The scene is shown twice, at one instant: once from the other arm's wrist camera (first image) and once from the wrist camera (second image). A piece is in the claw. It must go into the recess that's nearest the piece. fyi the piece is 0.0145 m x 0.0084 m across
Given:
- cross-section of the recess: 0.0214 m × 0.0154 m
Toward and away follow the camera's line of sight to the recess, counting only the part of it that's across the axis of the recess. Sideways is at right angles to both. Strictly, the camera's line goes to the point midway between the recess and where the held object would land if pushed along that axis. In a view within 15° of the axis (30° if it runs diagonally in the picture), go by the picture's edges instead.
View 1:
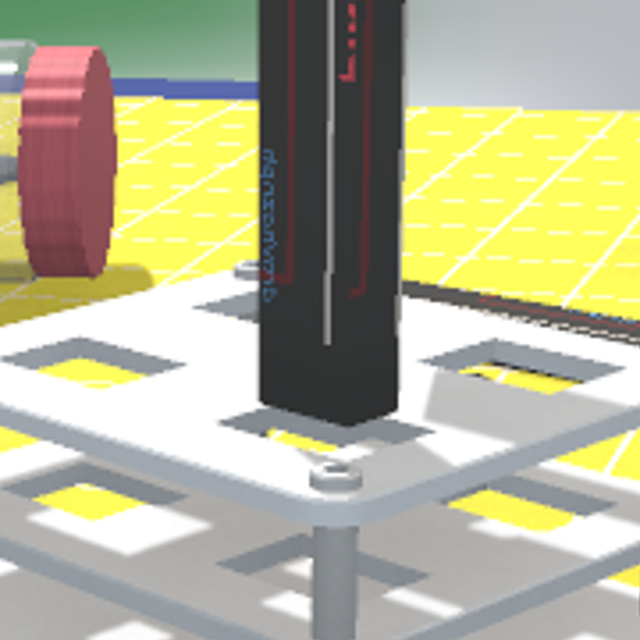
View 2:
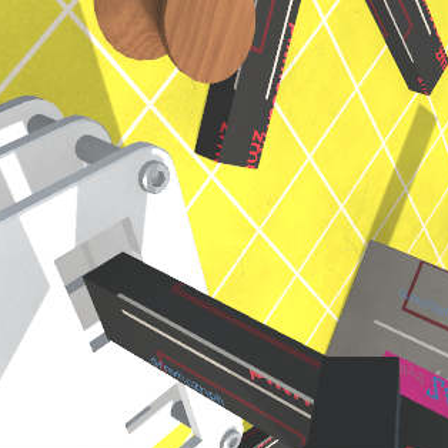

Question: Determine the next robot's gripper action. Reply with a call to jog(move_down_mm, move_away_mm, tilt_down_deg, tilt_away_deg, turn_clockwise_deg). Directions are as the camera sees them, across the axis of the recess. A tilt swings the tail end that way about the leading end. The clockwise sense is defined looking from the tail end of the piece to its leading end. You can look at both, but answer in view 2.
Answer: jog(-1.2, 0.2, 0, 0, 0)
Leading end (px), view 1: [327, 409]
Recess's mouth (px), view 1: [323, 427]
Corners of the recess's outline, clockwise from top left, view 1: [212, 422], [303, 395], [437, 431], [346, 461]
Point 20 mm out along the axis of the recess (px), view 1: [326, 257]
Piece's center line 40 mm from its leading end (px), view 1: [331, 59]
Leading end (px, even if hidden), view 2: [113, 294]
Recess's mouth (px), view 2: [110, 285]
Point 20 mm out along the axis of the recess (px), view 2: [188, 328]
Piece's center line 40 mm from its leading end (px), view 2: [281, 388]
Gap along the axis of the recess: 1.8 mm
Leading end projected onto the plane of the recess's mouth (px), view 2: [106, 291]
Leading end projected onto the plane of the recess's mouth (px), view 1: [327, 424]
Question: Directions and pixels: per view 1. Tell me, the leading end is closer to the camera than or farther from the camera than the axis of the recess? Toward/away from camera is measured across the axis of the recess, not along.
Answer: Farther
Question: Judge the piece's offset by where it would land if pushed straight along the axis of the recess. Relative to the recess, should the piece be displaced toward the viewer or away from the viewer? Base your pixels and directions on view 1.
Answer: Toward the viewer
